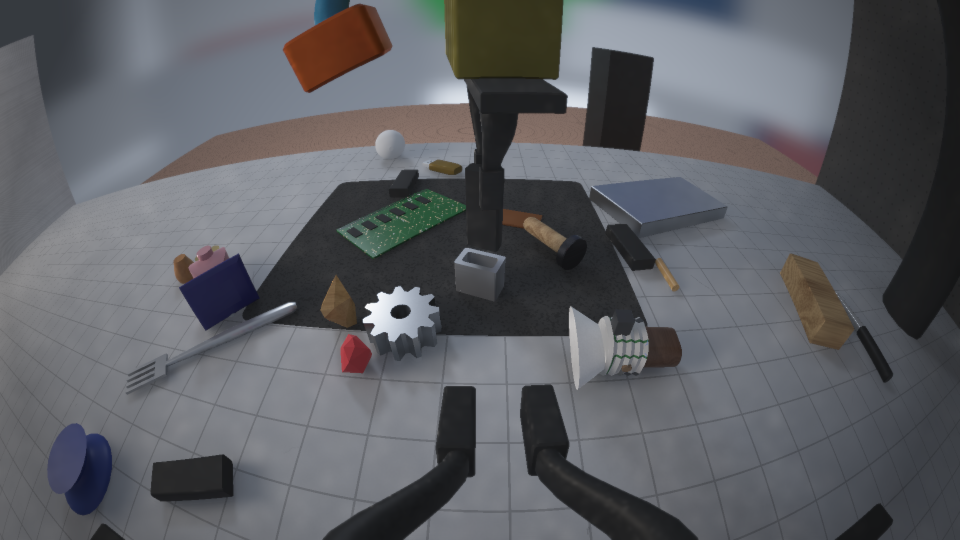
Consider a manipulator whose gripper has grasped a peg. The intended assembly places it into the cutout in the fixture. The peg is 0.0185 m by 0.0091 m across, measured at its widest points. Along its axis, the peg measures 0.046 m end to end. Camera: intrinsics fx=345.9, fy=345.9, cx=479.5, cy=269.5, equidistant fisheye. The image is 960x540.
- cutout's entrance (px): (480, 259)
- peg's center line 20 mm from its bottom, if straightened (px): (484, 212)

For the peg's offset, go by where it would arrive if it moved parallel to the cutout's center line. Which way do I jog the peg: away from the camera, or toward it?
toward
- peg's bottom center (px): (484, 243)

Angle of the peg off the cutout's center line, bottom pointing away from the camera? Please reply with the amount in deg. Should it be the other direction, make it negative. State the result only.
3

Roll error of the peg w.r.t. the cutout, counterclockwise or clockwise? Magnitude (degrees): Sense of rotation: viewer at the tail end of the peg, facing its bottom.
clockwise, 1°

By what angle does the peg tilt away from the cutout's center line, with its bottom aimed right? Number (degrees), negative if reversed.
0
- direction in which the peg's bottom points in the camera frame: [0.00, 0.75, 0.66]
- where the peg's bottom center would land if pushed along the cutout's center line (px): (484, 254)

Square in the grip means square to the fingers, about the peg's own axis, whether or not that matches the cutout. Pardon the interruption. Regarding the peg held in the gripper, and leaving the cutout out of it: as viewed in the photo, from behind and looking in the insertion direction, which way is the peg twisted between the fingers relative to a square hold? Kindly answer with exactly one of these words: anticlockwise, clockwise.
clockwise

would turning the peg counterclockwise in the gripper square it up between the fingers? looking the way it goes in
yes

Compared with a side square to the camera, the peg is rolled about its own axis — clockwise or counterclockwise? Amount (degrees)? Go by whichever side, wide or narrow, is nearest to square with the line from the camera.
clockwise, 23°
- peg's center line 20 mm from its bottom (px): (484, 213)
